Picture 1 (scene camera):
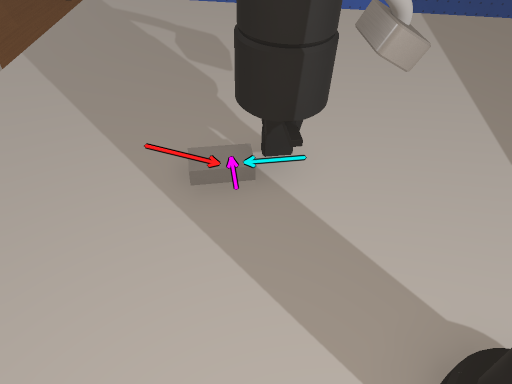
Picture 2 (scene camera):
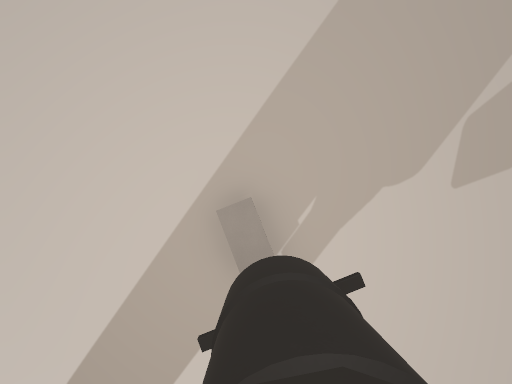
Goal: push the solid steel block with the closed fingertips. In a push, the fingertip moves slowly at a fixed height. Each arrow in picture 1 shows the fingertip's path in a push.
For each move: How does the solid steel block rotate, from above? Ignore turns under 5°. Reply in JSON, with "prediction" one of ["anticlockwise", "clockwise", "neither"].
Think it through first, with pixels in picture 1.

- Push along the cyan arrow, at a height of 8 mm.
Center of mass: [221, 163]
Path: [304, 157] to [245, 162]
The line of the push goes through the center of mass.
That leaves almost no lever to turn it.
Answer: {"prediction": "neither"}
